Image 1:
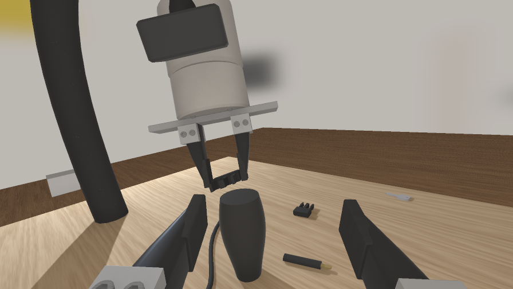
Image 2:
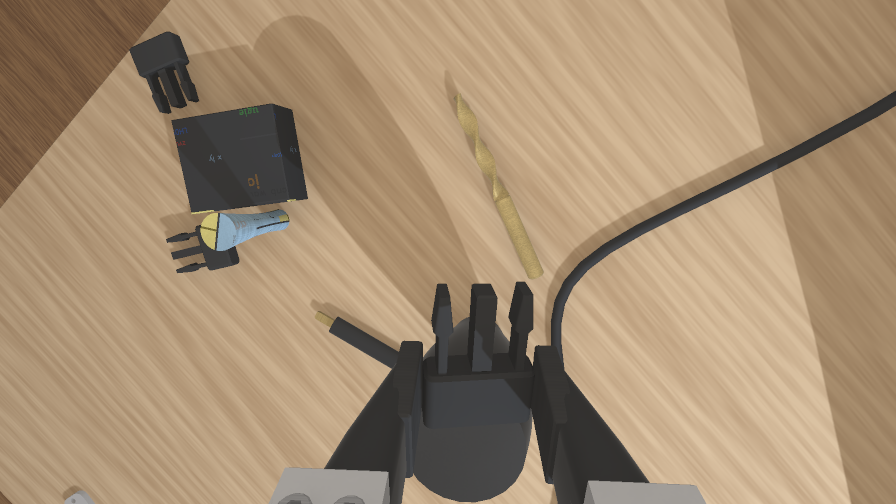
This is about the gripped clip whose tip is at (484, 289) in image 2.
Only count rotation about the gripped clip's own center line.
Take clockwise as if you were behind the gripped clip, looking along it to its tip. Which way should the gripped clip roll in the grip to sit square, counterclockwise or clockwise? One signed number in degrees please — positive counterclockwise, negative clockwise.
+9
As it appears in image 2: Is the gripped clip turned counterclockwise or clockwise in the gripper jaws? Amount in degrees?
counterclockwise, 9°
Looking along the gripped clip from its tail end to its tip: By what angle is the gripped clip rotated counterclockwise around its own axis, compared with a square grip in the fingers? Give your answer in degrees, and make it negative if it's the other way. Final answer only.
-9
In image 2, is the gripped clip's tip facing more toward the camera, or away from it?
toward
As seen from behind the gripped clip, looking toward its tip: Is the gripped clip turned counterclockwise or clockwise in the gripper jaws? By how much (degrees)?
clockwise, 9°
